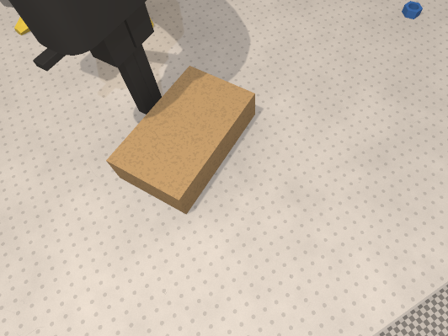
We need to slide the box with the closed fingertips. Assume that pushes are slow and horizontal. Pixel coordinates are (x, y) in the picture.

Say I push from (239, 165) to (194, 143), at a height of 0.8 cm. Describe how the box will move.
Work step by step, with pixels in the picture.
In the picture, it goes mostly left.
The center of mass is at (188, 135). Projected to the push's height, it's at (189, 139).
The push's line passes through the center of mass.
Pushing left, through the center of mass, slides it with almost no turn.
Answer: It slides along with almost no turn.
